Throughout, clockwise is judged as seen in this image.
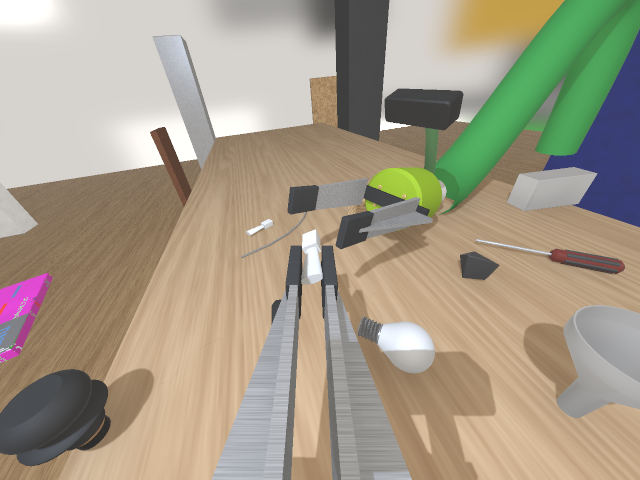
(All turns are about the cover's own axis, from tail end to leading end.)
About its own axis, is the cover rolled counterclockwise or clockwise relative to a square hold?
counterclockwise
